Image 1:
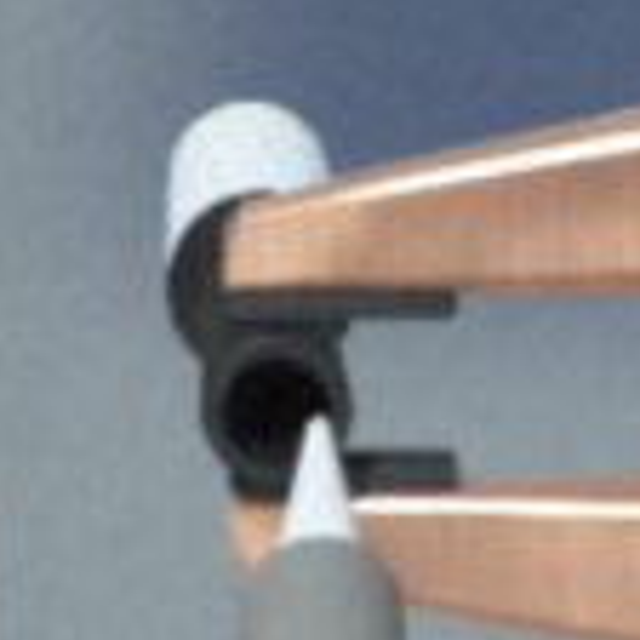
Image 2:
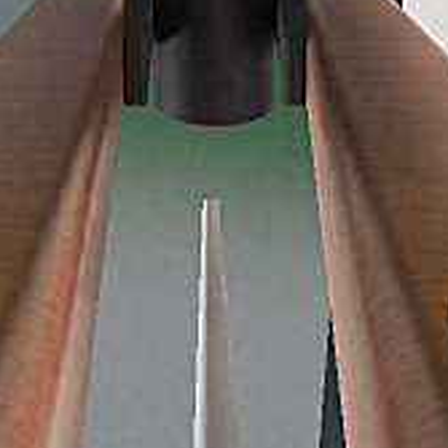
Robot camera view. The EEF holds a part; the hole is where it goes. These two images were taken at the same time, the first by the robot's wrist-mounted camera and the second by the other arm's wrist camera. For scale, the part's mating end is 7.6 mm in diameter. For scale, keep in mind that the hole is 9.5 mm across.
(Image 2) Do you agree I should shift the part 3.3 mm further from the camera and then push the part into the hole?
Yes. It's already straight, so go ahead.
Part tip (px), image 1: [319, 428]
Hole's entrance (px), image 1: [277, 412]
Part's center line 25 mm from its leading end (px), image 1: [320, 505]
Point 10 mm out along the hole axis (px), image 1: [279, 437]
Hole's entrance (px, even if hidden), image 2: [215, 103]
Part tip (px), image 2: [210, 197]
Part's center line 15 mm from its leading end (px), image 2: [213, 328]
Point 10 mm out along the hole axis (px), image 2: [215, 192]
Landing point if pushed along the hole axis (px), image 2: [210, 115]
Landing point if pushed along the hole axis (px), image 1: [315, 406]

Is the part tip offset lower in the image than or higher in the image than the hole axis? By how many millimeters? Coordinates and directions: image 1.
0.5 mm higher
